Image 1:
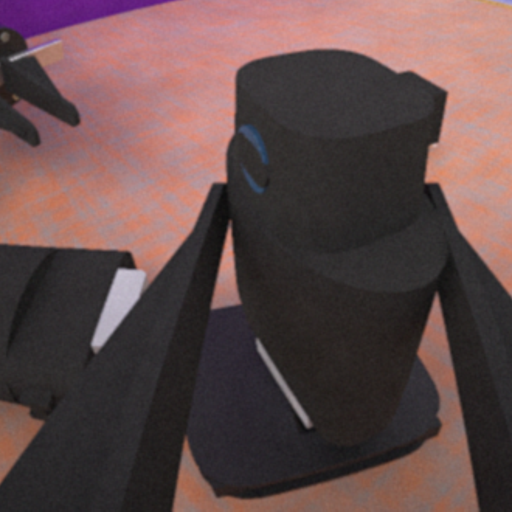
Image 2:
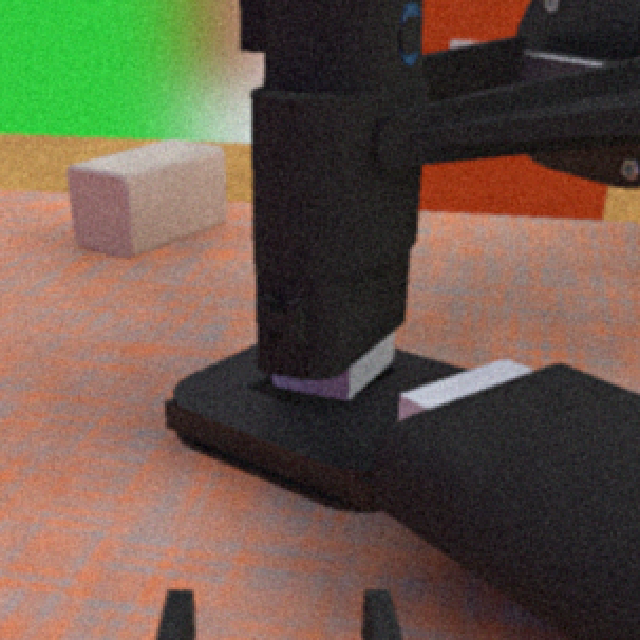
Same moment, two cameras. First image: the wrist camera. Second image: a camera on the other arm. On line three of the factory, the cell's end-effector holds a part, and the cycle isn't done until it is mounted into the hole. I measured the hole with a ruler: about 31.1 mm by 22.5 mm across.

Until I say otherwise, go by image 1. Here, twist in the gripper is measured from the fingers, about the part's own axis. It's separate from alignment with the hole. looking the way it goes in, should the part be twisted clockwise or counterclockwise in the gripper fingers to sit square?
clockwise
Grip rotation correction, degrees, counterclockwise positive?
-31°
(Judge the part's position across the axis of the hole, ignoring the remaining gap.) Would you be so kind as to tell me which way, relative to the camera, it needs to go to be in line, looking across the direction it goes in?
Away from the camera
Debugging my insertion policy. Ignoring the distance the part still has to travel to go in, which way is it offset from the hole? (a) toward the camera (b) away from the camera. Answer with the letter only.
a
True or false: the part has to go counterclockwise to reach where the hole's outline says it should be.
False.
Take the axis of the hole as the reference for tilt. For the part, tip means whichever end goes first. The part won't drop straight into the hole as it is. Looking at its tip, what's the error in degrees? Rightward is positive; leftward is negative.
-2°
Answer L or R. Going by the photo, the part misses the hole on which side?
L
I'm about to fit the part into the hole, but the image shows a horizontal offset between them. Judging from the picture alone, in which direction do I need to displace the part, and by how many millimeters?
Right, 3.2 mm.
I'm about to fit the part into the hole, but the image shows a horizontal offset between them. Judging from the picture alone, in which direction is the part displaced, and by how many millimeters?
Left, 3.2 mm.
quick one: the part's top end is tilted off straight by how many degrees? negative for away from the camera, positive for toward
+2°
